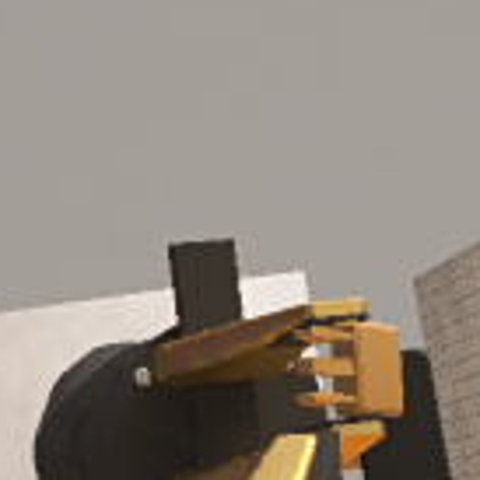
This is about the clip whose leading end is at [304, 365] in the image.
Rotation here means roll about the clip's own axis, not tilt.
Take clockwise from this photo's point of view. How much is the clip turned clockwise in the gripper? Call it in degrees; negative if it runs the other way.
5.9
